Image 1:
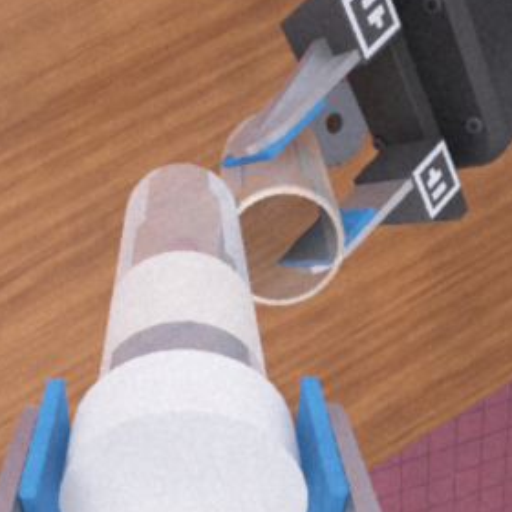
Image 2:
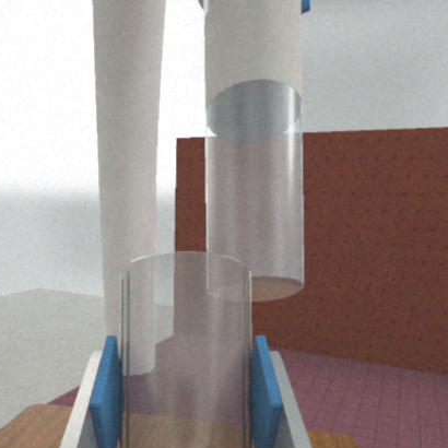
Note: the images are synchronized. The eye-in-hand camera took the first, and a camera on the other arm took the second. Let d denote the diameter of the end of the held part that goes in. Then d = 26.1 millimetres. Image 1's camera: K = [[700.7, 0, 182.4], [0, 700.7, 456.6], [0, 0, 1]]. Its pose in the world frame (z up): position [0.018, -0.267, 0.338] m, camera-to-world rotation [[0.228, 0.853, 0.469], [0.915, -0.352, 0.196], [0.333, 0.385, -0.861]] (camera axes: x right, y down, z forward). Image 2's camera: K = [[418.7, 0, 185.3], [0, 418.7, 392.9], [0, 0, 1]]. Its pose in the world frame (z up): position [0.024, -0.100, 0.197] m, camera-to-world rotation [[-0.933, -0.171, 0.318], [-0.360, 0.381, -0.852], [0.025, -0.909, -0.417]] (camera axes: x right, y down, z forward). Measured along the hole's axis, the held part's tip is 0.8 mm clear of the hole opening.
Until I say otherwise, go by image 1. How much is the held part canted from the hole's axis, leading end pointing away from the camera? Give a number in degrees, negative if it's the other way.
1.0
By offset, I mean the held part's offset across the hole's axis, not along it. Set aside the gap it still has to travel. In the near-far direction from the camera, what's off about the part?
It's too near the camera.
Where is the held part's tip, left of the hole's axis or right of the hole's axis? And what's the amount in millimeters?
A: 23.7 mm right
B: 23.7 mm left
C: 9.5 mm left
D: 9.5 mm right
B
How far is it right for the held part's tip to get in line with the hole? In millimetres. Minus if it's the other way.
23.7
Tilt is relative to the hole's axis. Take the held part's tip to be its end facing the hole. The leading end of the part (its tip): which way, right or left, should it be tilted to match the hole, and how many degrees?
Right, 3.2°
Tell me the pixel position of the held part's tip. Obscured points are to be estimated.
[181, 219]
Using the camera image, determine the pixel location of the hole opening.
[281, 249]
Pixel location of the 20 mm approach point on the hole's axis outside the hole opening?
[286, 288]
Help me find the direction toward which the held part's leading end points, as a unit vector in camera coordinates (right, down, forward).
[0.00, -0.64, 0.77]
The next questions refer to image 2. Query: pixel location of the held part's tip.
[254, 292]
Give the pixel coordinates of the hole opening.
[185, 275]
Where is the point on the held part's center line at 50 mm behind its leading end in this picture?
[252, 110]
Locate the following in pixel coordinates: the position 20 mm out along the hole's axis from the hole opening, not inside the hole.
[185, 193]
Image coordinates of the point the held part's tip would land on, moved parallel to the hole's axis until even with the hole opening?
[254, 295]
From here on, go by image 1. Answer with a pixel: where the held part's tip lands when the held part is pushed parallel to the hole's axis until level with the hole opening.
[181, 218]
